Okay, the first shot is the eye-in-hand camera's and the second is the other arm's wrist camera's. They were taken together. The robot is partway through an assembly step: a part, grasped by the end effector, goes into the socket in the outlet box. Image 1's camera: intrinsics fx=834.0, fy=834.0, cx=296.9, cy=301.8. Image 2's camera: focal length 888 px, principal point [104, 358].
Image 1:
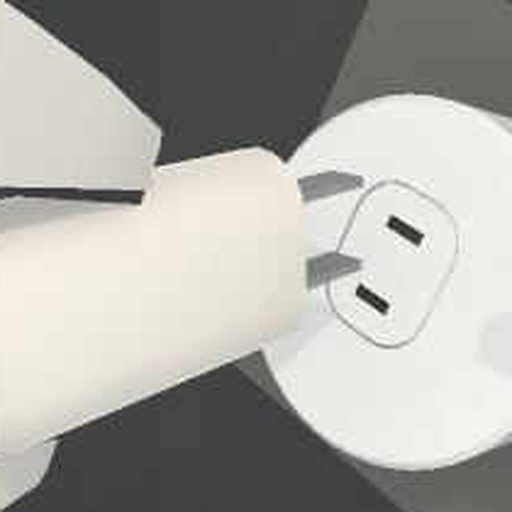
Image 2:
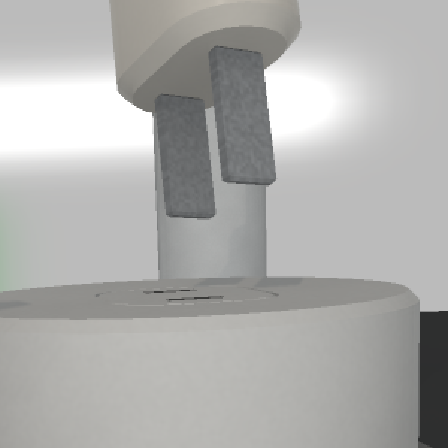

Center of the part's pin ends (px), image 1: [348, 219]
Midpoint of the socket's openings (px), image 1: [388, 265]
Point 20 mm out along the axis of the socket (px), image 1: [312, 265]
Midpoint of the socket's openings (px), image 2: [182, 294]
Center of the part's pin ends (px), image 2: [219, 201]
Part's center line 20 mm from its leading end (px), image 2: [201, 40]
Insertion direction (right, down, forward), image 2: [0.04, 0.99, 0.15]
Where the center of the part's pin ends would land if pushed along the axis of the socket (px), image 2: [221, 296]
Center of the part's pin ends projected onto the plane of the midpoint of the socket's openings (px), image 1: [388, 222]

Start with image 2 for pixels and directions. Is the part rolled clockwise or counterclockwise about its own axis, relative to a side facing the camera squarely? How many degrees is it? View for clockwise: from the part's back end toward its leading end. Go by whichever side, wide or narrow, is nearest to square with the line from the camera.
Counterclockwise, 34°

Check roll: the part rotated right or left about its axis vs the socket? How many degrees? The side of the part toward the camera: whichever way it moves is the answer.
Right, 17°

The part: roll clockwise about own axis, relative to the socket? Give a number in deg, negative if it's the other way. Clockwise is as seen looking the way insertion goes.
-17

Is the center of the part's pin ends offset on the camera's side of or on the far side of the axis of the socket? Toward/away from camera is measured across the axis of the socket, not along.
Camera's side

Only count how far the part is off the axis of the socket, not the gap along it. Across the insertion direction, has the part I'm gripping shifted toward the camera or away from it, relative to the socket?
It has shifted toward the camera.

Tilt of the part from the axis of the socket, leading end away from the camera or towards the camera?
Towards

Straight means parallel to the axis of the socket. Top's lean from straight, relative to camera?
16° away from the camera.

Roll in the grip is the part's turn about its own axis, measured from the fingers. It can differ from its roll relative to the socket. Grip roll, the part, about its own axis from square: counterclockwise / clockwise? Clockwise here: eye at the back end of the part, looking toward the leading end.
Counterclockwise
